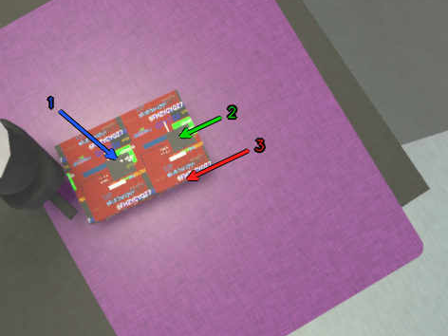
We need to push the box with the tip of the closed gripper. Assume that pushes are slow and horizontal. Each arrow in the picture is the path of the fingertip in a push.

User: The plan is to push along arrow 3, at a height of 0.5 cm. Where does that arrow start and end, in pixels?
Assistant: From (247, 150) to (188, 178)

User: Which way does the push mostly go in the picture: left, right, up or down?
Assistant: left

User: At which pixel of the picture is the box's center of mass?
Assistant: (135, 159)

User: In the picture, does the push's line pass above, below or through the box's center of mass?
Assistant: Below it

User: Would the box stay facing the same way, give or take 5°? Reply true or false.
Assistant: false
